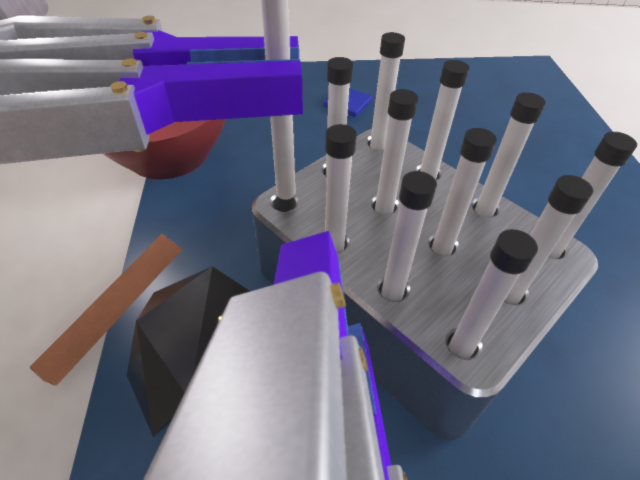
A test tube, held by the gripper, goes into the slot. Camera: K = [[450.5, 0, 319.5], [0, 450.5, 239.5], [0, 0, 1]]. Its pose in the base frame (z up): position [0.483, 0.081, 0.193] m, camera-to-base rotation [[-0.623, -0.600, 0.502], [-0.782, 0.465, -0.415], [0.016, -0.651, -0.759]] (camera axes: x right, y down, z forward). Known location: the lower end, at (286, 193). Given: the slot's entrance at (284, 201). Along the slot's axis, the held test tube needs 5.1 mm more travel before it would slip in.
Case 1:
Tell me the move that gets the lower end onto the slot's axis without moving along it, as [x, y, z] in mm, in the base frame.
[0.7, 0.9, 0.0]
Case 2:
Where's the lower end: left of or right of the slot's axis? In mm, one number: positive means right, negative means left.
1.1
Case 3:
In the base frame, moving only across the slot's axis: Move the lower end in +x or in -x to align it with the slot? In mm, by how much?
0.7 mm +x
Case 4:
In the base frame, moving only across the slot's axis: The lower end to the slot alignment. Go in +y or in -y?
+y
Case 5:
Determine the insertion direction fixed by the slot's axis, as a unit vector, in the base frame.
[0.00, 0.00, -1.00]
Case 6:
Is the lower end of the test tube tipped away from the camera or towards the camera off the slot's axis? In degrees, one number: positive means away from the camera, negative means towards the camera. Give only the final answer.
-2.5
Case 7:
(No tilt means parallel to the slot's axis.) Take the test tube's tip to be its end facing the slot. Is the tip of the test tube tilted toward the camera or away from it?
toward
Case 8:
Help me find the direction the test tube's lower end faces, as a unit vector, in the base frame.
[-0.04, 0.02, -1.00]
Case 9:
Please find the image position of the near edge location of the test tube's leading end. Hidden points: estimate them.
(286, 199)
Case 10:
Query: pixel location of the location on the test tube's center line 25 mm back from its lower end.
(283, 147)
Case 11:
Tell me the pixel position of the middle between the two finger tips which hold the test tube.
(300, 74)
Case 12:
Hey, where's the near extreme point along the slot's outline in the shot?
(284, 210)
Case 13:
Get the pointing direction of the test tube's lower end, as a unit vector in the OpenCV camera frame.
[-0.01, 0.68, 0.73]
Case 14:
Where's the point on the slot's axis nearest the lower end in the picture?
(283, 193)
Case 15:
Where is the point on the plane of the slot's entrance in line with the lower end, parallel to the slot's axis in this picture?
(286, 201)
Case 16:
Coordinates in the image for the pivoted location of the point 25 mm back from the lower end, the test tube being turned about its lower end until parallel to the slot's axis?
(283, 149)
